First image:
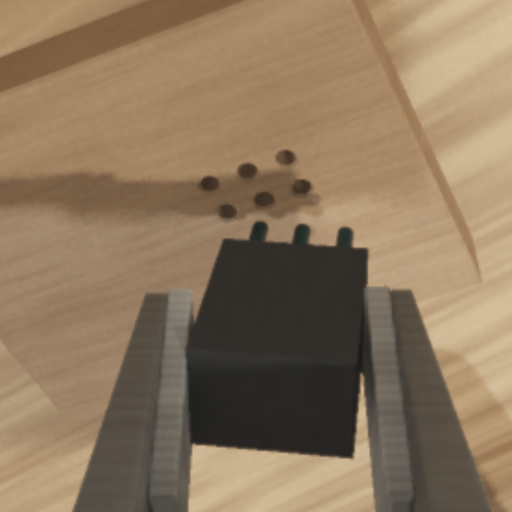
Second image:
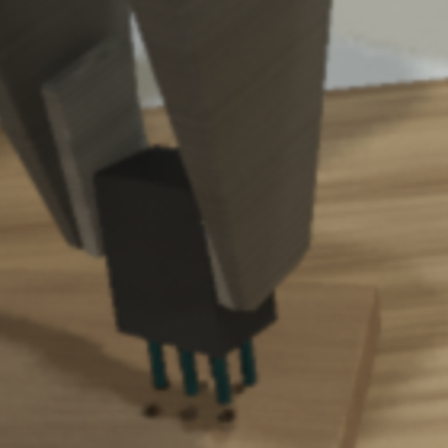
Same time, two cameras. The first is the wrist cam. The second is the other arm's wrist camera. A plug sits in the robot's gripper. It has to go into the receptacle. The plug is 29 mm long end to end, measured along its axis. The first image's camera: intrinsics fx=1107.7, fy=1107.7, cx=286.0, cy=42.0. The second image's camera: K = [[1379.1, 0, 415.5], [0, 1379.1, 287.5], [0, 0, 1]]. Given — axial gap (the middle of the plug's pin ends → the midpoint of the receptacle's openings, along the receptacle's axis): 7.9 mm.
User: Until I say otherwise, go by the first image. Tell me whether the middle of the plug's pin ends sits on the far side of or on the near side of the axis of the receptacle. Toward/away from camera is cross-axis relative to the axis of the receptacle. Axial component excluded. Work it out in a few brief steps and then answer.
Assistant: The first image: tip at (302, 249), receptacle at (255, 186)
The second image: tip at (205, 383), receptacle at (194, 398)
Let g be the gap along the axis, d the offset away from the first image's camera, and s the offset to the right in the first image
s ≈ 5.6 mm
In the first image it looks 7.4 mm out along the axis: 0.66 g + 0.75 d - 0.02 s = 7.4
In the second image it looks 1.5 mm out along the axis: 0.72 g - 0.48 d - 0.49 s = 1.5
Solving: g = 7.9 mm, d = 3.0 mm
Answer: far side
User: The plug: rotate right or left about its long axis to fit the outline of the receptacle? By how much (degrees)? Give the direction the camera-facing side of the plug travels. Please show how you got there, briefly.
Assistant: Across its tip, its midline runs from (254, 246) to (350, 252)
Matched to the receptacle, that would run from (258, 262) to (347, 236)
So it's rolled about 23° right
Answer: left, 23°
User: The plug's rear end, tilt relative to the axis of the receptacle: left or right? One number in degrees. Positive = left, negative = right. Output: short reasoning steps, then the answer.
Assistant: Tip at (302, 249)
20 mm back along its center line: (281, 350)
If it were straight, that would be at (307, 385)
The difference has a component of 26.0 px left
At about 9.66 px/mm, that's 26.0 / 9.66 = 2.7 mm
Its rear end leans asin(2.7 / 20) = 8° that way, so its tip points right
Answer: 8
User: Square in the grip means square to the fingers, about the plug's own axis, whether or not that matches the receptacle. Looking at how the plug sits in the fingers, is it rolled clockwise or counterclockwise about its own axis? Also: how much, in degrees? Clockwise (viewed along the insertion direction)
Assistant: clockwise, 1°
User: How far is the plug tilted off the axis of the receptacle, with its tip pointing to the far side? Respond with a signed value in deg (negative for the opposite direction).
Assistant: 13
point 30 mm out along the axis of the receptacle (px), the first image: (253, 383)
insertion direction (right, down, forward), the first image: [-0.02, -0.55, 0.83]
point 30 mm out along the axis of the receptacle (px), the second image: (154, 217)
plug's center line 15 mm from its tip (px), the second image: (190, 274)
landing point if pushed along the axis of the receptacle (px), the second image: (214, 427)
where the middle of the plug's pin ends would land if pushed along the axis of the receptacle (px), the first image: (300, 204)
